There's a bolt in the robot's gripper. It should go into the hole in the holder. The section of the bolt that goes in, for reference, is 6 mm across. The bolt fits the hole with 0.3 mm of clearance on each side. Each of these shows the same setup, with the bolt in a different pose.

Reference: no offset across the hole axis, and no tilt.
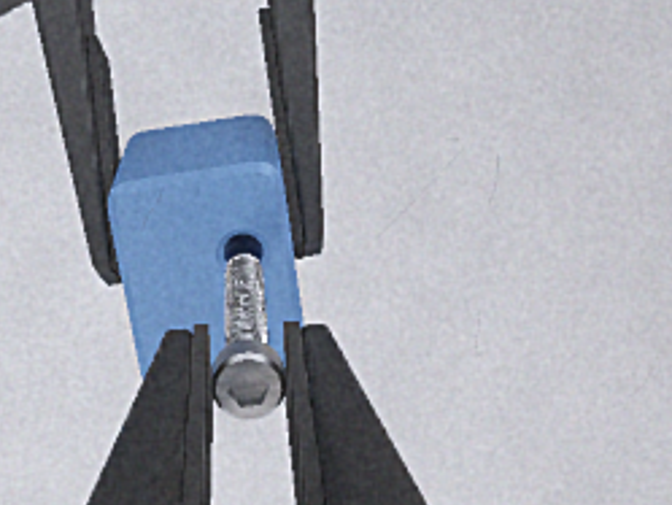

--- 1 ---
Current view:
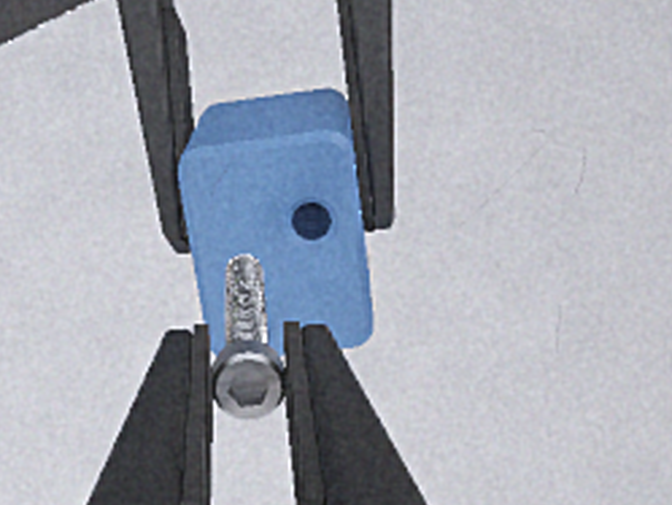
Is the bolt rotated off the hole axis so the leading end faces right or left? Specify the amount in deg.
4° left
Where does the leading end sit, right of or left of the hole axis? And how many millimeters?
9.8 mm left
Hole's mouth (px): x=311, y=223

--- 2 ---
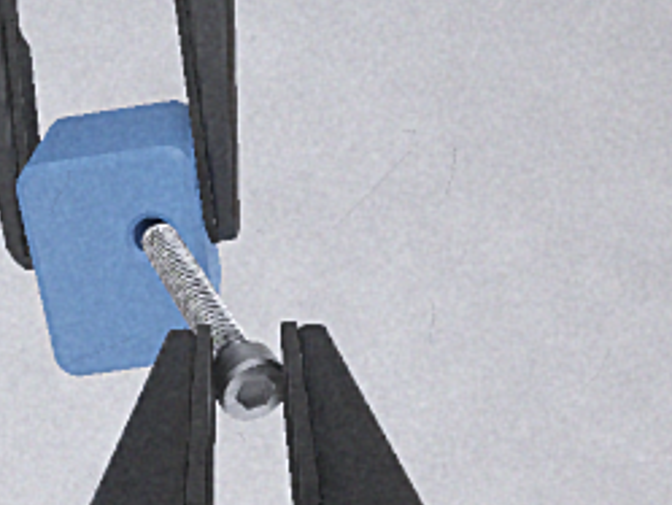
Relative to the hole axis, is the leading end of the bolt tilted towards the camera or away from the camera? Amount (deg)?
5° towards
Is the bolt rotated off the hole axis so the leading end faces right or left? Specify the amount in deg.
20° left
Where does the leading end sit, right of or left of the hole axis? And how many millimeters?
1.2 mm right
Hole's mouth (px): x=152, y=238

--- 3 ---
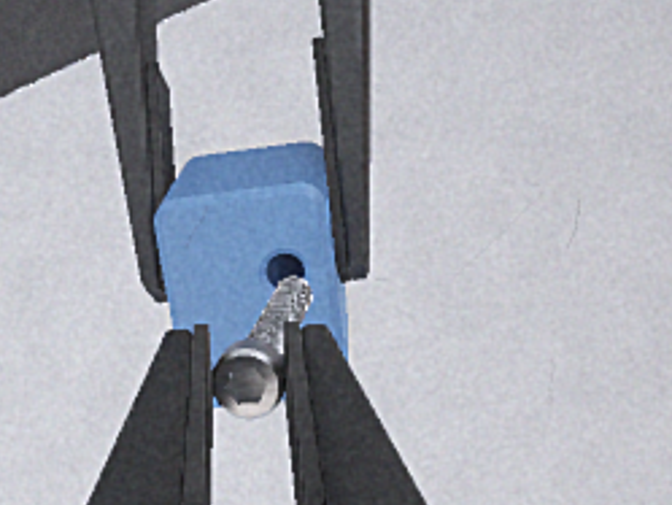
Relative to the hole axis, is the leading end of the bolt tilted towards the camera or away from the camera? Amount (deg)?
2° away
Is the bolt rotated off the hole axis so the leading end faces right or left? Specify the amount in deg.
6° right
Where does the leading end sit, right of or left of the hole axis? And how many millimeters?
2.0 mm right
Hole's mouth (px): x=285, y=274

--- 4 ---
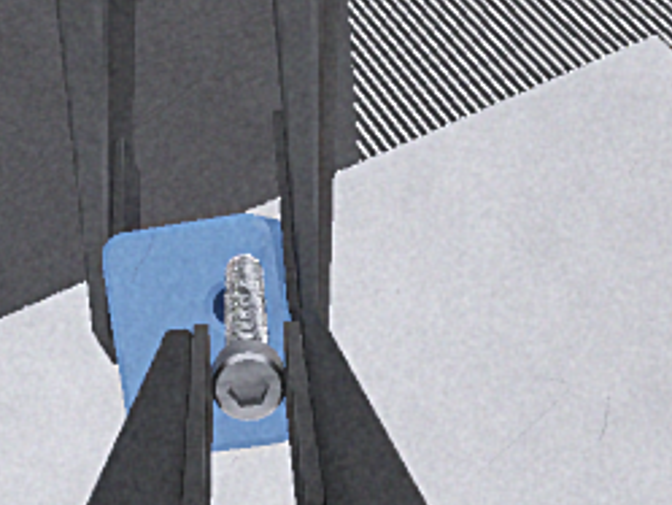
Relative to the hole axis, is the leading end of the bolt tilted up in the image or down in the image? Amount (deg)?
19° up
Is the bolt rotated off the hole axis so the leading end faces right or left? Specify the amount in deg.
9° left
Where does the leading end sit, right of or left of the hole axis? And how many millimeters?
3.1 mm right
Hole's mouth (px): x=231, y=306

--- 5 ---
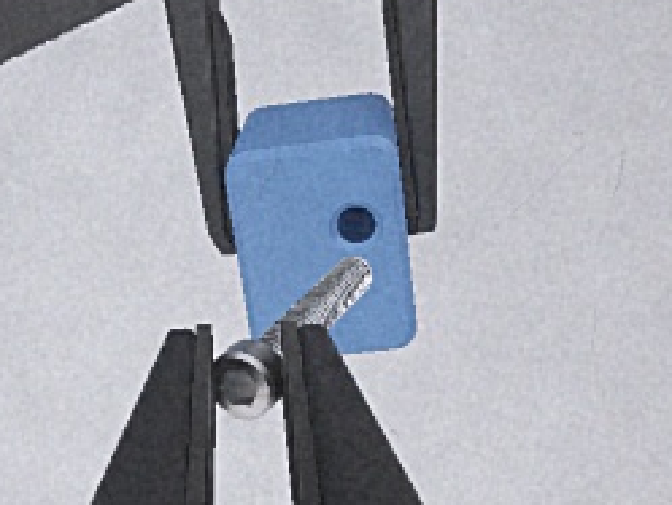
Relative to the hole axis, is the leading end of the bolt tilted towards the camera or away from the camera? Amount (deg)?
1° towards
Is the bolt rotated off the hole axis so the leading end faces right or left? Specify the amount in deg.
19° right
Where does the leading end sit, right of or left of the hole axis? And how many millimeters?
0.0 mm
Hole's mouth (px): x=356, y=227

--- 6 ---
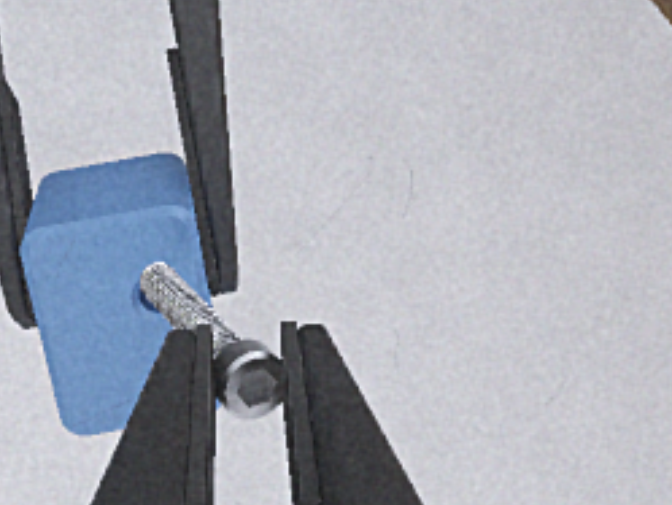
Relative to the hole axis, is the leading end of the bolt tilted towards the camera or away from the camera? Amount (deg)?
0°
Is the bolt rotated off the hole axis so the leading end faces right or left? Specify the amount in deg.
16° left
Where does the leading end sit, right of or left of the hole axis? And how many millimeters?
0.2 mm left
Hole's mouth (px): x=158, y=297

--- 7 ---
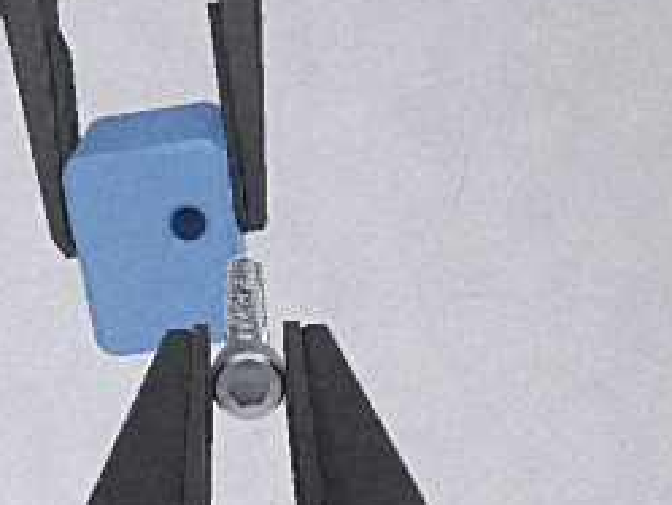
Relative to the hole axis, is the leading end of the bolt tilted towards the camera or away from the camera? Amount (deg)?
1° towards
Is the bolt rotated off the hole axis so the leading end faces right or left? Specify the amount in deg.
0°
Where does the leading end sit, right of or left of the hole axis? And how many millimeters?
9.8 mm right
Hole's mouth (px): x=188, y=226
